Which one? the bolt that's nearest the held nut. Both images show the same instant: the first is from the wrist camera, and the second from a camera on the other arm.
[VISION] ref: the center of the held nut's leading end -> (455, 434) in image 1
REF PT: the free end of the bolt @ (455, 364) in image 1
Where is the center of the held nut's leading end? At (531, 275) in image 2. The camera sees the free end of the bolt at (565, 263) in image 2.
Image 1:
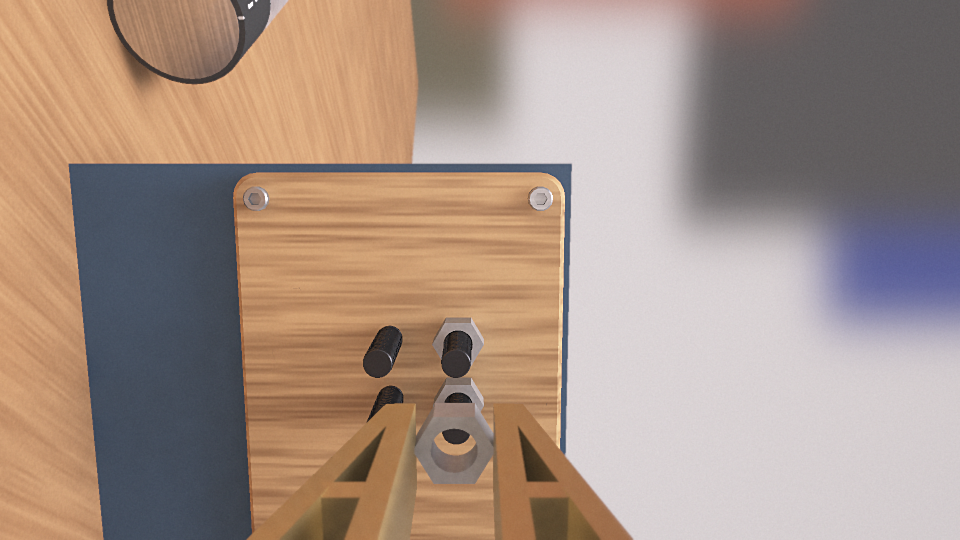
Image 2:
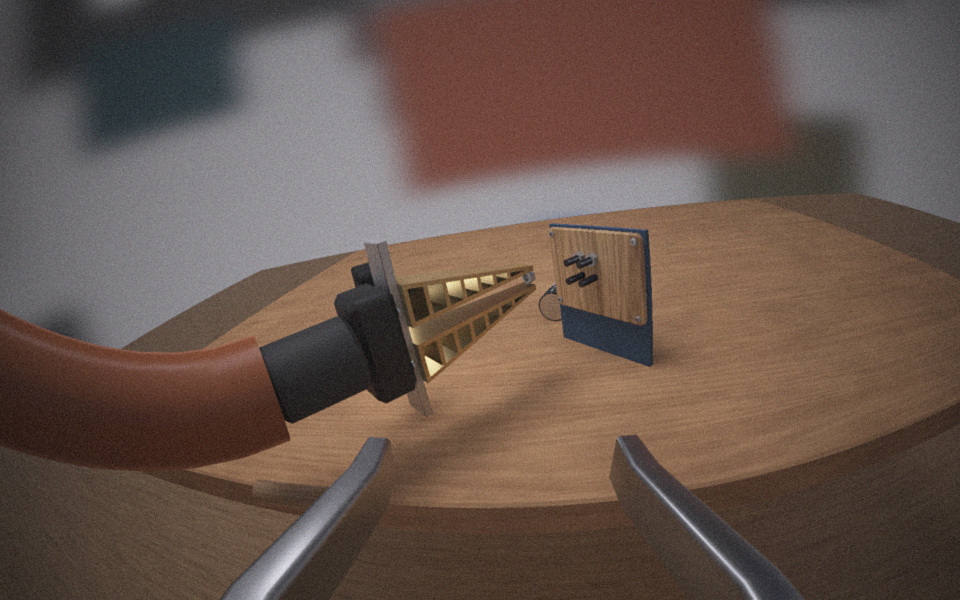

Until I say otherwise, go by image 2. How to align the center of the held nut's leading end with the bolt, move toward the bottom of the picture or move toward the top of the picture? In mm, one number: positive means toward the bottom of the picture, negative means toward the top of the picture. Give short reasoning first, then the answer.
Leading end at (531, 275), bolt at (565, 263)
Gap along the axis ≈ 35.7 mm
Pushed straight on, it lands at (564, 261)
Its miss has a component of 1.9 px toward the top of the picture
Scale that way ≈ 1.27 px/mm
Offset = 1.9 / 1.27 = 1.5 mm
Final answer: 1.5
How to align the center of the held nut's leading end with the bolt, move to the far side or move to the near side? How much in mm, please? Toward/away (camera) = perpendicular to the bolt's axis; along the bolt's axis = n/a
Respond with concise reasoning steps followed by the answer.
Image 2: leading end at (531, 275), bolt at (565, 263)
Image 1: leading end at (455, 434), bolt at (455, 364)
Let g be the gap along the axis, d the offset away from image 2's camera, and s the offset downward in image 2
s ≈ -1.5 mm
In image 2 it looks 27.0 mm out along the axis: 0.74 g + 0.67 d = 27.0
In image 1 it looks 9.8 mm out along the axis: 0.31 g - 0.84 d + 0.44 s = 9.8
Solving: g = 35.8 mm, d = 0.8 mm
Final answer: 0.8 mm to the near side
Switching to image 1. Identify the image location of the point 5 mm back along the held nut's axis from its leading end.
(454, 450)
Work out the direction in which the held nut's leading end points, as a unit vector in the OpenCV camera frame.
[0.00, -0.16, 0.99]
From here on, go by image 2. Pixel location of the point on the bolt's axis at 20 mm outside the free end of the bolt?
(547, 270)
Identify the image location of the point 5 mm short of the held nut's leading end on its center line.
(526, 277)
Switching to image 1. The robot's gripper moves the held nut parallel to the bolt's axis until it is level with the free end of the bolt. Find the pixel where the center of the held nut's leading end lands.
(461, 358)
